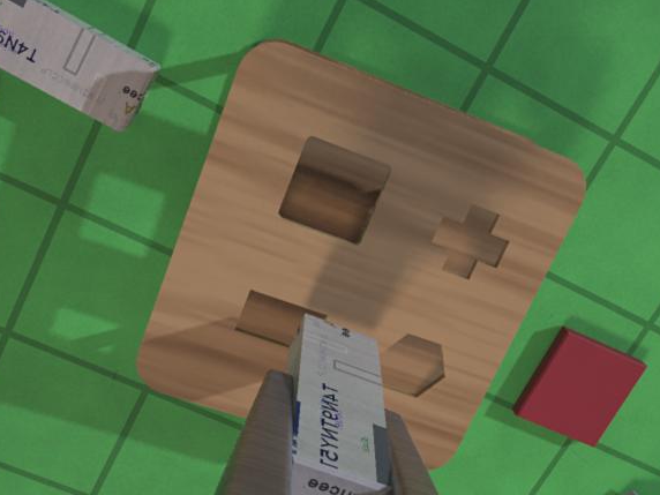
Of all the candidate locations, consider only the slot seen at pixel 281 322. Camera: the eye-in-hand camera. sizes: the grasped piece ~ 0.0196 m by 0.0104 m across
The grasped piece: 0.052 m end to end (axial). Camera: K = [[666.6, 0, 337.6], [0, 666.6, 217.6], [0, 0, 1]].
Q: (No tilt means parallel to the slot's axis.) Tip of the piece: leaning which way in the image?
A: Right

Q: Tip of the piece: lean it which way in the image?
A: Left

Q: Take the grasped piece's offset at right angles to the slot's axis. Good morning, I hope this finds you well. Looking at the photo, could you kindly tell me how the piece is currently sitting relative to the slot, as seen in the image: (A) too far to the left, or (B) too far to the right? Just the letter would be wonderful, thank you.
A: B

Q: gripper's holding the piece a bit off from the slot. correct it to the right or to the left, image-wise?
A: to the left

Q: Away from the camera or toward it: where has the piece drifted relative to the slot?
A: Away from it

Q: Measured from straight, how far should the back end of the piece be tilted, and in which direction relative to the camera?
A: 4°, toward the camera

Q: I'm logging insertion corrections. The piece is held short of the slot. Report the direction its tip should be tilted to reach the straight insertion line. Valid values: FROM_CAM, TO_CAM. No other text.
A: FROM_CAM
